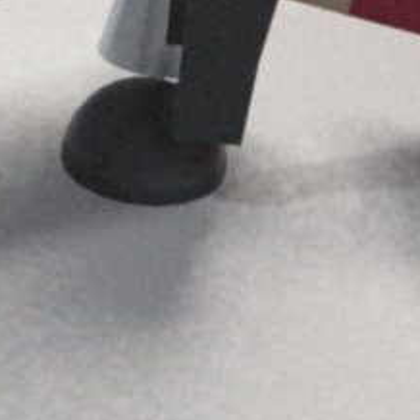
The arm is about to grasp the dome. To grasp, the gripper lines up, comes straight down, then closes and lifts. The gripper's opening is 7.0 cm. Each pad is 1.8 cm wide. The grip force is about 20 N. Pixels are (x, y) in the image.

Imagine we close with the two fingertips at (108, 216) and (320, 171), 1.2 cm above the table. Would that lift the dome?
No
